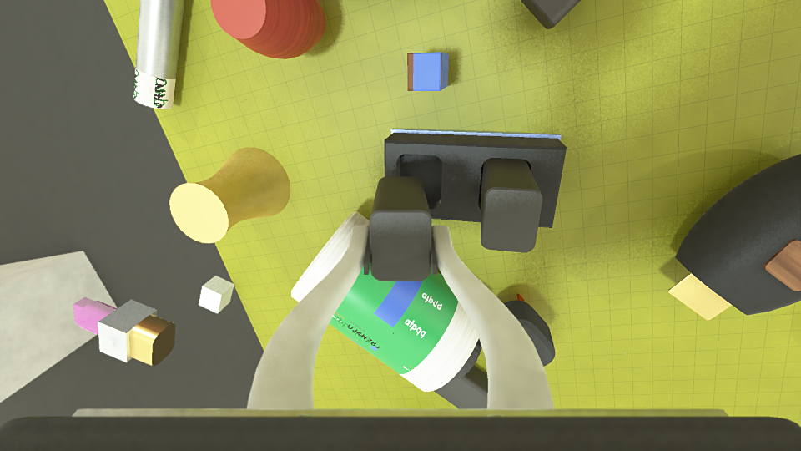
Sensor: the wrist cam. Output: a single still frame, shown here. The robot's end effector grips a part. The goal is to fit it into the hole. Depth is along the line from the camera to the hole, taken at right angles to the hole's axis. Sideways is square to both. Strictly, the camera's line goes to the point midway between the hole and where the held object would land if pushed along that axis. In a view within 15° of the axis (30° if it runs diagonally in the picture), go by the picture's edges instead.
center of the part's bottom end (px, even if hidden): [400, 203]
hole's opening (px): [418, 182]
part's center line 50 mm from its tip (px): [400, 238]
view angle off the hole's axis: 19°
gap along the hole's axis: 18 mm
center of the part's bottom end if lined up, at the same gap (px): [413, 192]
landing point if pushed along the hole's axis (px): [406, 192]
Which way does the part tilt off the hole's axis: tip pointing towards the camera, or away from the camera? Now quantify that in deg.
away, 9°
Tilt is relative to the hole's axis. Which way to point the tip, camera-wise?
Toward the camera.
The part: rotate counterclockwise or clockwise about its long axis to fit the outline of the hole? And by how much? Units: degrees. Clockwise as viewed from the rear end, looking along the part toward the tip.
clockwise, 1°
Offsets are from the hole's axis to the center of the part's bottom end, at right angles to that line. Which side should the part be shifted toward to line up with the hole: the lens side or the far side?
the lens side
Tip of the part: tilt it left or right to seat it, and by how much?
Right by 8°
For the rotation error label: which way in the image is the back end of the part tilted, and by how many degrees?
Right, 8°
